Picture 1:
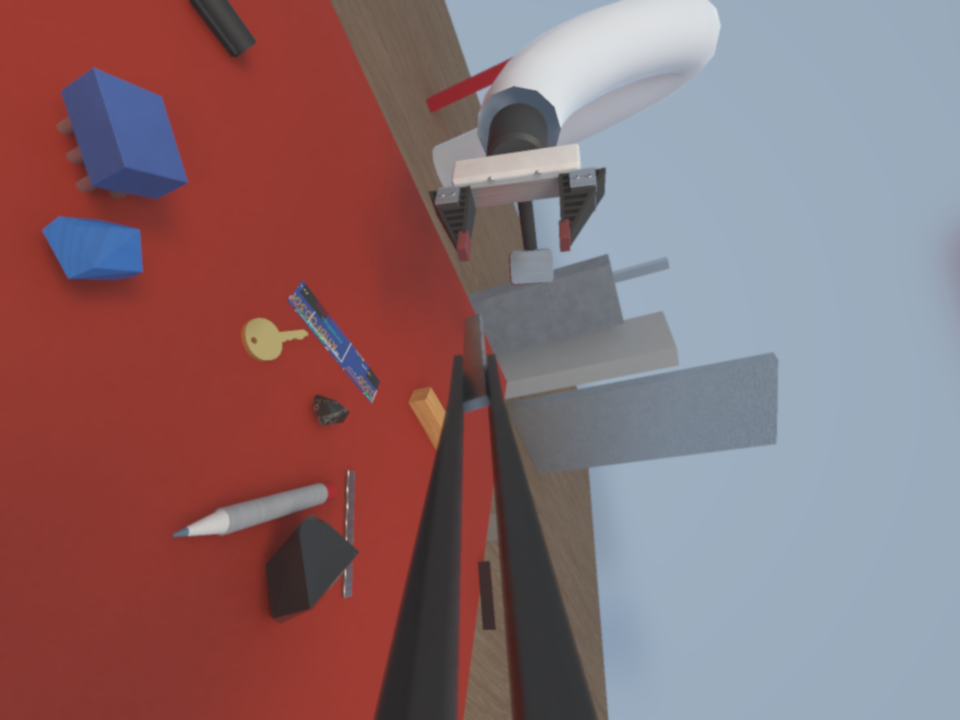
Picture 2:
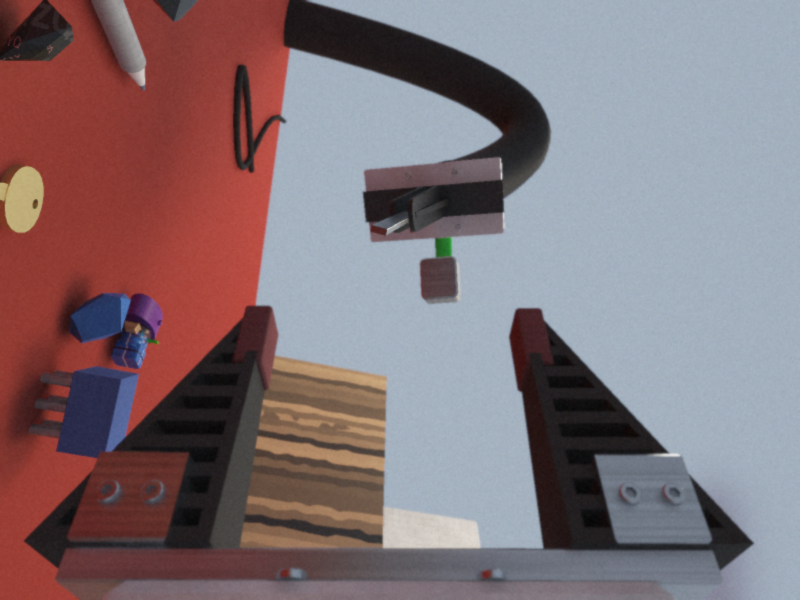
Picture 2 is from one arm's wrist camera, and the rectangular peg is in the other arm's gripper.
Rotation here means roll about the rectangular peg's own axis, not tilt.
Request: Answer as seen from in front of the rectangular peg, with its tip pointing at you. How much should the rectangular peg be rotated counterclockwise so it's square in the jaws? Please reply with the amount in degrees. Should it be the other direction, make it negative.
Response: 18.4
